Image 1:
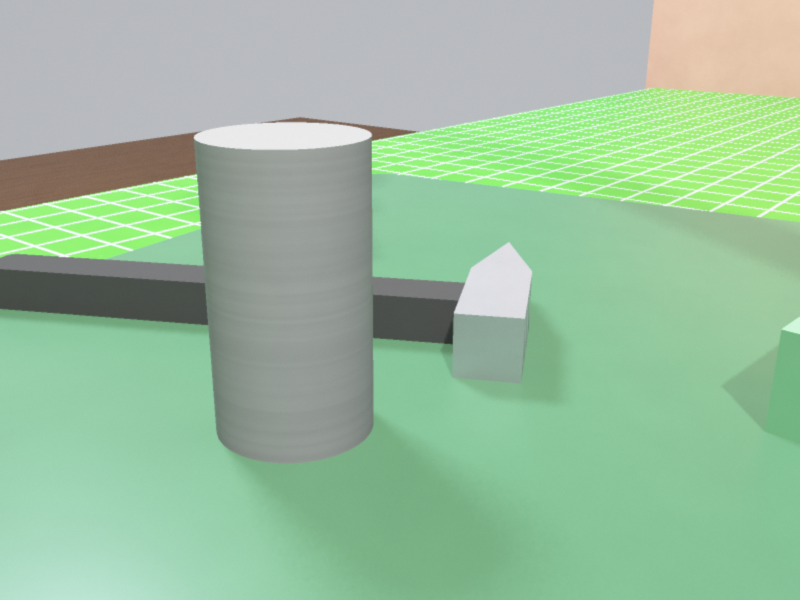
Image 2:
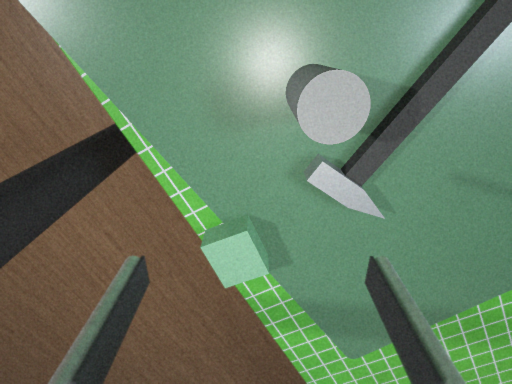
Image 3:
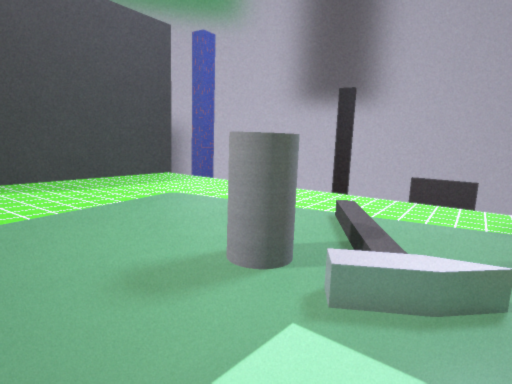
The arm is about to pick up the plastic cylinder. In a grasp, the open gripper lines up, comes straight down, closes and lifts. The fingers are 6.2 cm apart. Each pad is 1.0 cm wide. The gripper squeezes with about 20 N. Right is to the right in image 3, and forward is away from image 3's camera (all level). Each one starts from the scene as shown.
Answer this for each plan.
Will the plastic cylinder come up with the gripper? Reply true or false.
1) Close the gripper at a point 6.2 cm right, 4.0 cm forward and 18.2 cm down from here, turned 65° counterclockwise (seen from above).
false
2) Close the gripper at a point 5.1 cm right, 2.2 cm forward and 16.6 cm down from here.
false
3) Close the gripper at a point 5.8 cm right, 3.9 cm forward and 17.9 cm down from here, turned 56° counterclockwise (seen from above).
false
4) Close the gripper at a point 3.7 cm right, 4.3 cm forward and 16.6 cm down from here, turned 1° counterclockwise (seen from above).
true
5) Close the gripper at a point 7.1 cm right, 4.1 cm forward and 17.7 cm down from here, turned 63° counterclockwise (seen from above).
false
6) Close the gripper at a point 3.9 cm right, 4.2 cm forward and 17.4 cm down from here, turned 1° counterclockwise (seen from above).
true
